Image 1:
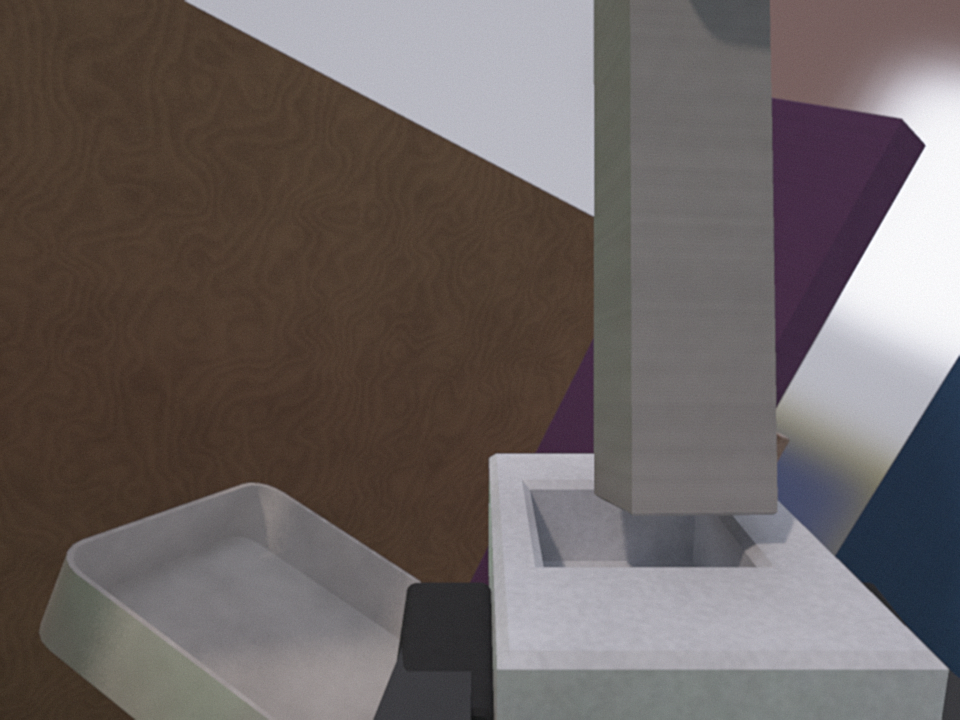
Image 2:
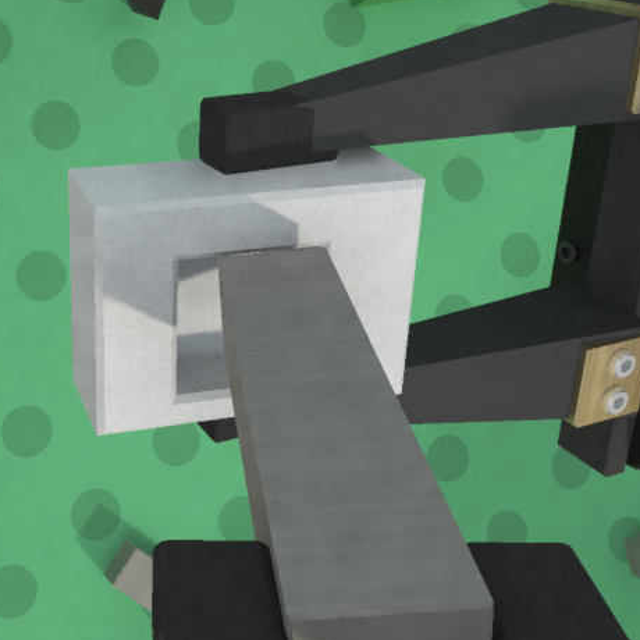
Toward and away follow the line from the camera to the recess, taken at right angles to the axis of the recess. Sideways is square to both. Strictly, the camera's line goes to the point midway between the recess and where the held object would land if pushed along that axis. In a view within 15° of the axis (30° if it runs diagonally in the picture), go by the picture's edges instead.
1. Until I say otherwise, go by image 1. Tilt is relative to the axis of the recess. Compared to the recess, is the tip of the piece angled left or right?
Right.
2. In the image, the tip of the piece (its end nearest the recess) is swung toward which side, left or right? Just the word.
right
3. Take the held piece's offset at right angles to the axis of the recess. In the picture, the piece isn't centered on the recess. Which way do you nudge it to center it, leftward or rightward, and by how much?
Leftward, 5.3 mm
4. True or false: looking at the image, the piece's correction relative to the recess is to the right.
False
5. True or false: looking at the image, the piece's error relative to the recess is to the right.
True
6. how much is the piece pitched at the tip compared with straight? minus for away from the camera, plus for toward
+15°
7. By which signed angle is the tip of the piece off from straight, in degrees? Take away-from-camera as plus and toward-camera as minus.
-15°
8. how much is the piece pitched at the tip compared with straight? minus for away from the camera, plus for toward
+15°
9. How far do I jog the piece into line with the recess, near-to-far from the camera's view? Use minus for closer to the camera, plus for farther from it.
+1.2 mm
